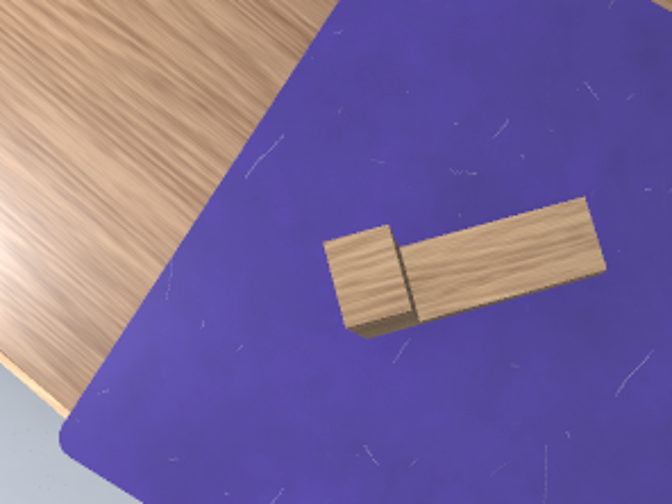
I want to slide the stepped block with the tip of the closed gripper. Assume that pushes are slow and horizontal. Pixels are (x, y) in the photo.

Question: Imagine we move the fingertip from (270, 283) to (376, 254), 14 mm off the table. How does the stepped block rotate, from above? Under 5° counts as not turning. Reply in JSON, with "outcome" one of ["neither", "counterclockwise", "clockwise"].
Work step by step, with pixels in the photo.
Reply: In the photo, it goes mostly right.
The center of mass is at (434, 275).
The push's line passes above the center of mass.
Pushing right, above the center of mass, turns it clockwise.
Answer: {"outcome": "clockwise"}
